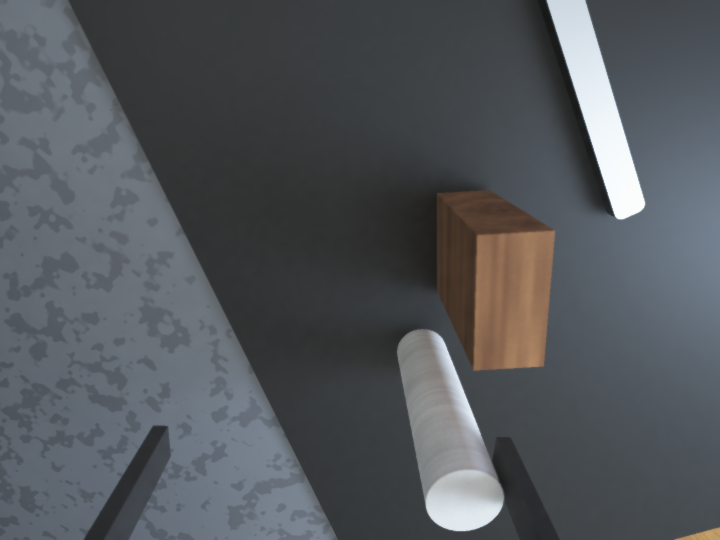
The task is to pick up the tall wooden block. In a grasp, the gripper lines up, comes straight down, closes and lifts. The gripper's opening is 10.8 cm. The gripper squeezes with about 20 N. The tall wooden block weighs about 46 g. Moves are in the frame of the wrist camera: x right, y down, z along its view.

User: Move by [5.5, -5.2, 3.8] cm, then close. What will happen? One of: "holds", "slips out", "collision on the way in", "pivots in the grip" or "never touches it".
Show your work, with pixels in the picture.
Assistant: Open fingertips: [340, 281] and [598, 292]
Their height above the table: 2.5 cm
Way in: clear.
The fingers overlap it by 4.5 cm from their tips.
Width at the pads: 2.4 cm
Once gripped, the pads press on it head-on.
Weight: about 46 g
Center of mass: [482, 267], 1.2 cm horizontally from the middle of where it's gripped
The pads can hold that.
Answer: holds

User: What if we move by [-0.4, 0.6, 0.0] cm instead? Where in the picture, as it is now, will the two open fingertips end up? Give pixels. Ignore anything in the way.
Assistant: [156, 458] and [480, 468]

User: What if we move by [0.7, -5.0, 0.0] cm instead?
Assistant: [190, 288] and [513, 302]

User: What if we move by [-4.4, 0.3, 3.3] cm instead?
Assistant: [93, 416] and [363, 425]
